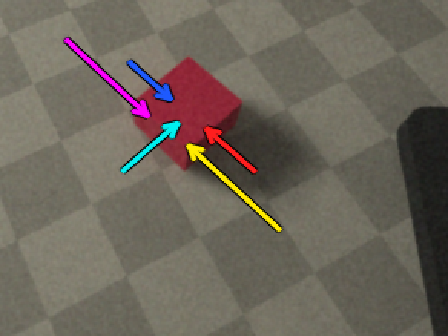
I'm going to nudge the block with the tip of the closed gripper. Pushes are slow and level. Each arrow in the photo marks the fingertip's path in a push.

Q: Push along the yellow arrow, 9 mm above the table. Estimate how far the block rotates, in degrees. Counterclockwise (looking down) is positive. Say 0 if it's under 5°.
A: -30
